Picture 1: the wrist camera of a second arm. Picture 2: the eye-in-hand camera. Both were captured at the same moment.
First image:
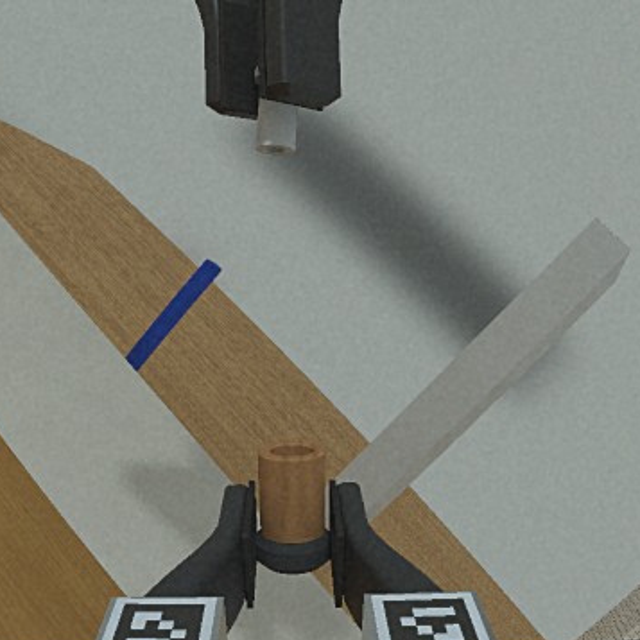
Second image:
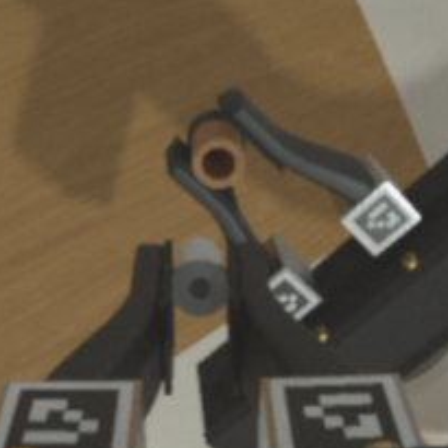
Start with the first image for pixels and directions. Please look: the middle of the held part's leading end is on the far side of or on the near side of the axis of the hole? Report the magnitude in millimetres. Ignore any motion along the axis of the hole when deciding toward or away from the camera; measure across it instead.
5.6 mm to the far side
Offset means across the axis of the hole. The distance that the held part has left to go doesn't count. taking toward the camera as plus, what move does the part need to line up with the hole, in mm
+5.6 mm
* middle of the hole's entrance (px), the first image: (291, 449)
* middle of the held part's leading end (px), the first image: (274, 149)
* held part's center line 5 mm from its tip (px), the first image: (276, 126)
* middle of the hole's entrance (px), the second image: (218, 164)
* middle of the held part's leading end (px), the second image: (199, 256)
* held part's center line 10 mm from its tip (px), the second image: (199, 275)
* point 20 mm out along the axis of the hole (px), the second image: (220, 193)
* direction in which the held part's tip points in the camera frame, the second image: [0.02, -0.33, 0.94]
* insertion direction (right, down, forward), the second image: [0.01, -0.46, 0.89]
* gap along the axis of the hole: 58.3 mm
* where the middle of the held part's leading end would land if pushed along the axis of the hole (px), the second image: (197, 154)
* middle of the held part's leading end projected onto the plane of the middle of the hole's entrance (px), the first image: (282, 441)
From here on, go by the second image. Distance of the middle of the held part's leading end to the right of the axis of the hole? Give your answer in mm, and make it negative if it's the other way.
-5.1
